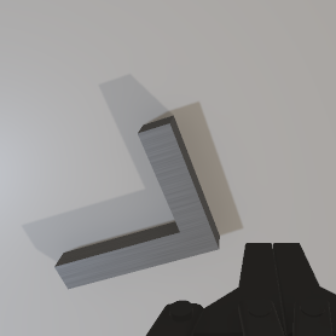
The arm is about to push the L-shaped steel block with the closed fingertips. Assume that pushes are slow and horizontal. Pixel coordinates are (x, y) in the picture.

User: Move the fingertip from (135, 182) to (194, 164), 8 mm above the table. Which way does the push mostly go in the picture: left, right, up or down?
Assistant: right

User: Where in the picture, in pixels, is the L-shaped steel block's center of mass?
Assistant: (152, 223)

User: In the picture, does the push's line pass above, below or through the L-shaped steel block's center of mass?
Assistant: Above it

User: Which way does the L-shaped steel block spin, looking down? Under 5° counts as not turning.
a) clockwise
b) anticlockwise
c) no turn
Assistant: a
